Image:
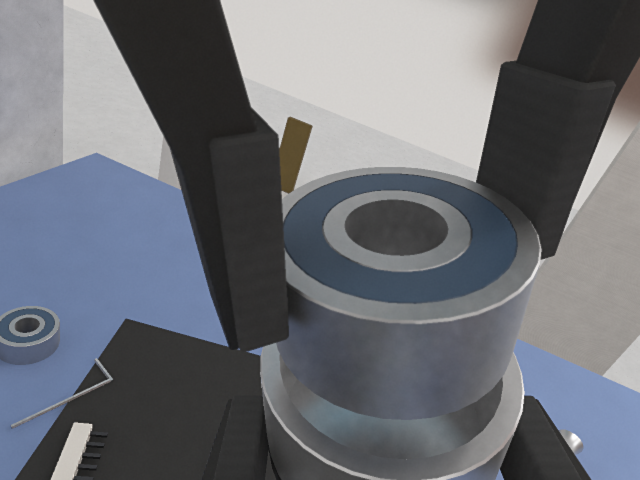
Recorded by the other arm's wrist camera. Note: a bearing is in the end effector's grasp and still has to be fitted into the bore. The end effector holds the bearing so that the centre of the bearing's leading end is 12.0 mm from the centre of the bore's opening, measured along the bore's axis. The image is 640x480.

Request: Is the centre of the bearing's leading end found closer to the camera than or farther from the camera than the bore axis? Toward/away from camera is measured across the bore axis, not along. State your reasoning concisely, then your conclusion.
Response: Leading end at (389, 315), bore at (388, 354)
Gap along the axis ≈ 12.0 mm
Pushed straight in, it lands at (384, 358)
Its miss has a component of 4.2 px closer to the camera
Scale that way ≈ 3.66 px/mm
Offset = 4.2 / 3.66 = 1.1 mm
Answer: closer
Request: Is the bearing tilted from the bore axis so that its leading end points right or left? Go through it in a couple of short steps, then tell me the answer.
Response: Leading end at (389, 315)
20 mm back along its center line: (395, 228)
If it were straight, that would be at (399, 227)
The difference has a component of 4.2 px left
At about 6.07 px/mm, that's 4.2 / 6.07 = 0.7 mm
Its rear end leans asin(0.7 / 20) = 2° that way, so its leading end points right
Answer: right
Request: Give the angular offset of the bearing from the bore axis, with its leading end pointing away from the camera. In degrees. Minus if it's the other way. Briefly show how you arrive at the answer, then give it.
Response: If it were straight, the bearing would be seen about 47° from end-on
It's seen about 46° from end-on
Its rear end leans 47 - 46 = 1° closer to the camera, so its leading end points farther from the camera
Answer: +1
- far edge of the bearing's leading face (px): (397, 248)
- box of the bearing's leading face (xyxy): [273, 247, 513, 419]
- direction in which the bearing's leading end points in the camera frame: [0.04, 0.82, 0.57]
